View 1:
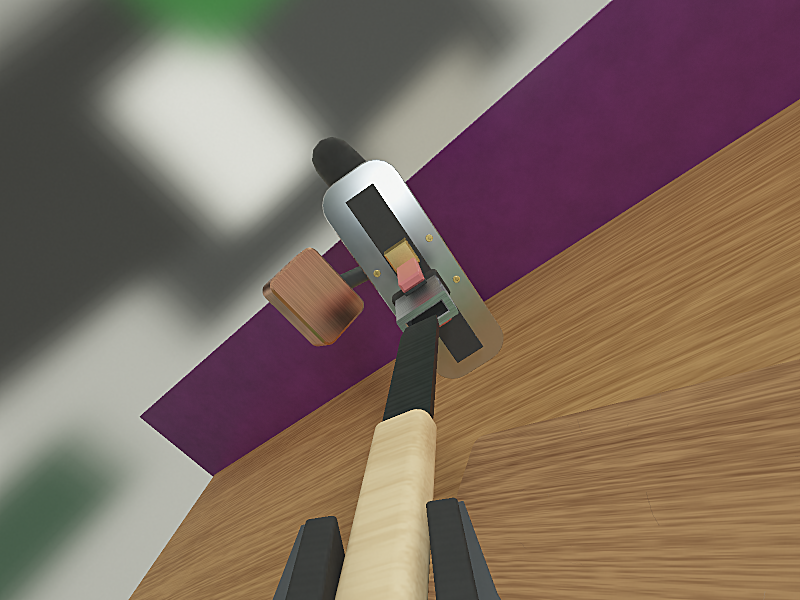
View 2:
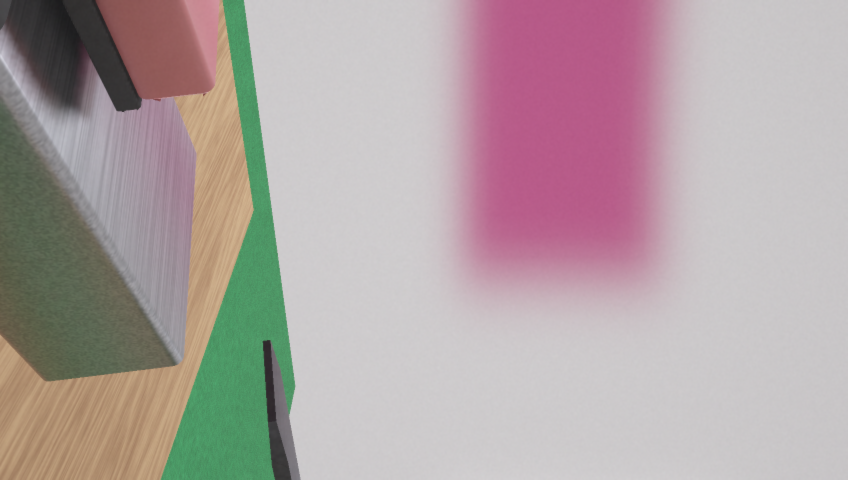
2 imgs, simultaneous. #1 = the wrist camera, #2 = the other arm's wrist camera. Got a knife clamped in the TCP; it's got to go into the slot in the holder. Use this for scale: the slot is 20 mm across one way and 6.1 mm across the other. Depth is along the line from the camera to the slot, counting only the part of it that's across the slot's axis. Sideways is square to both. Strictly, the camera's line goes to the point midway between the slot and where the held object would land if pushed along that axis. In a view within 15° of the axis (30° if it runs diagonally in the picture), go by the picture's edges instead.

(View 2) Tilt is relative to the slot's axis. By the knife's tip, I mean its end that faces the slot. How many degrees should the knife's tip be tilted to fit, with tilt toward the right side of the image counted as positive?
-9°

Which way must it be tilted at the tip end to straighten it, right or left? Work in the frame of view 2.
left

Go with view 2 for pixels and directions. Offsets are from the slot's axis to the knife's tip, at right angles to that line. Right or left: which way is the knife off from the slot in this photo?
It's off to the right.

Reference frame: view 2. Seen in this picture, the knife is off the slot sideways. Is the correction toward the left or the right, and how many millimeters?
Toward the left, 8 mm

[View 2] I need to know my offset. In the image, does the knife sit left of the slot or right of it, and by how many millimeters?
Right of it, 8 mm

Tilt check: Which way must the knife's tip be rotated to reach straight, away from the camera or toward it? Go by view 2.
The tip must be rotated 9° toward the camera.
